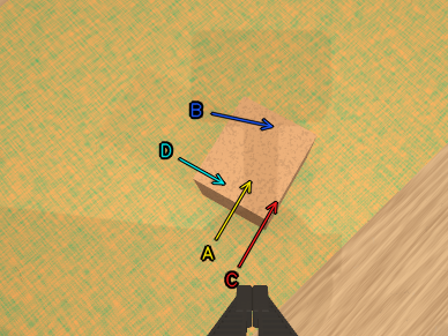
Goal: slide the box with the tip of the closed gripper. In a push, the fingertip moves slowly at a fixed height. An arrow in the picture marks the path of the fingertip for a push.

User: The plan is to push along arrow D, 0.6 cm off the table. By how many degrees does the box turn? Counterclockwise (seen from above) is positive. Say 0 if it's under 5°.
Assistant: 36
